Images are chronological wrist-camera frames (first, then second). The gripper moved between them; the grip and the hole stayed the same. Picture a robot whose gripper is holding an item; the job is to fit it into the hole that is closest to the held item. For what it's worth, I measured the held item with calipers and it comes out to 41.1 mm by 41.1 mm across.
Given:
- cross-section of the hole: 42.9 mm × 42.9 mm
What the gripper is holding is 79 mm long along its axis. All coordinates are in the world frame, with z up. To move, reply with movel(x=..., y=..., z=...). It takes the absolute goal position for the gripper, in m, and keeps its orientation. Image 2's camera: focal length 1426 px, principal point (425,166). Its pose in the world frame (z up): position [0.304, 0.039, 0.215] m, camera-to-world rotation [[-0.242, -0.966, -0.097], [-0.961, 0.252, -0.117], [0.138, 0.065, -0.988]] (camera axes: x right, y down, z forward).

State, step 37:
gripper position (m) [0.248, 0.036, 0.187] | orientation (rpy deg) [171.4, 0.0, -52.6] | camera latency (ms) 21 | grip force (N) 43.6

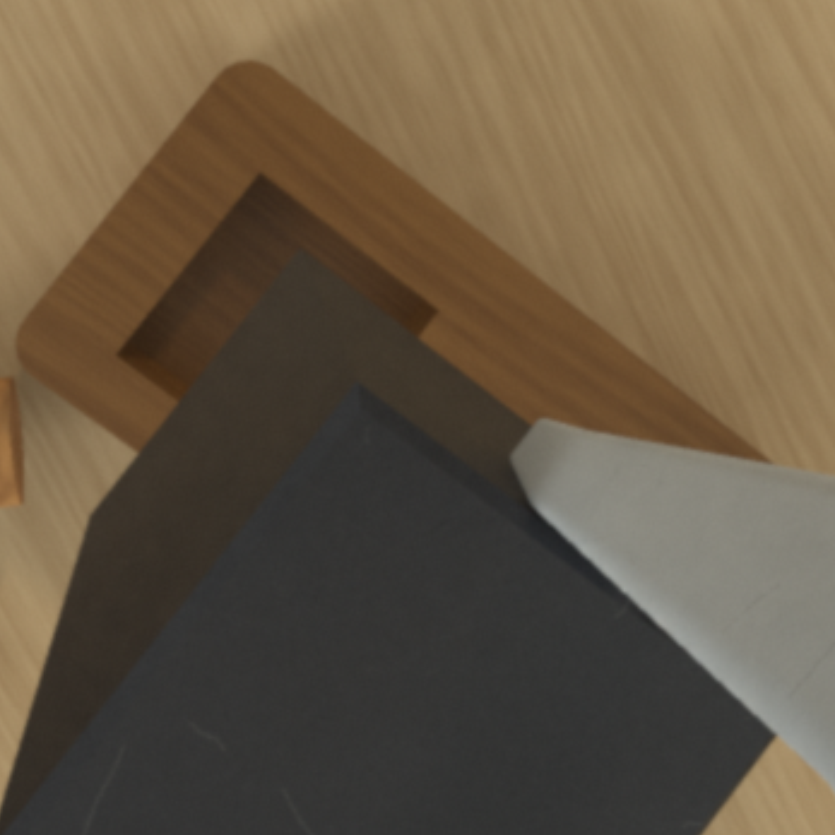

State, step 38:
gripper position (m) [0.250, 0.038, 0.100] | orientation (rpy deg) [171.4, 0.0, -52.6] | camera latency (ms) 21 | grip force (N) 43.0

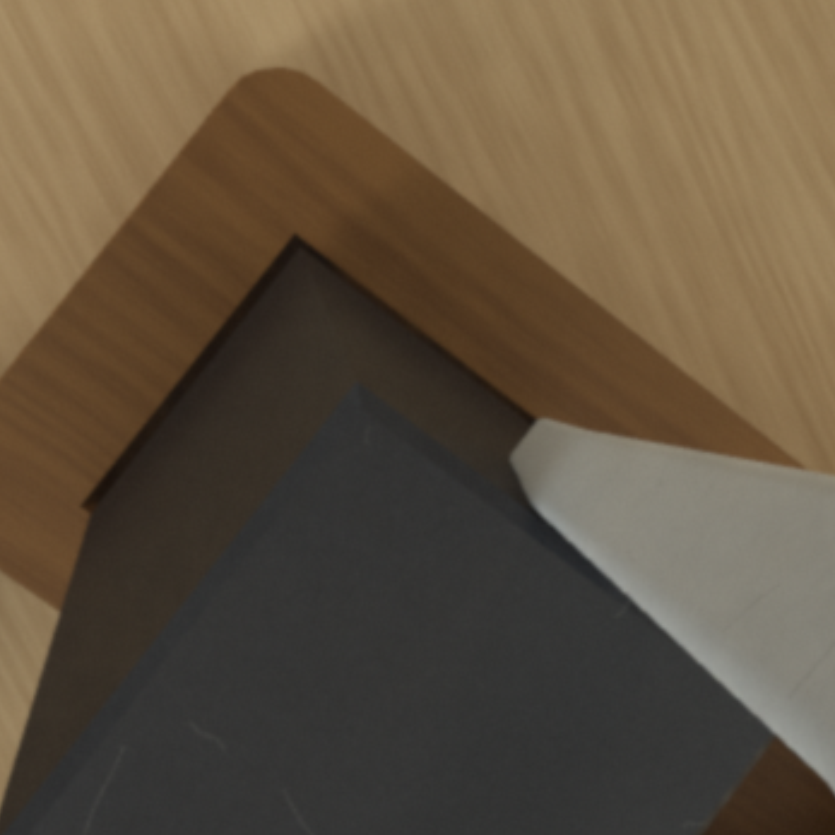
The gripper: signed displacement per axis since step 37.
[0.002, 0.002, -0.087]

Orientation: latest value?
[171.4, 0.0, -52.6]

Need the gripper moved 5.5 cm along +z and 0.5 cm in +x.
movel(x=0.255, y=0.038, z=0.155)
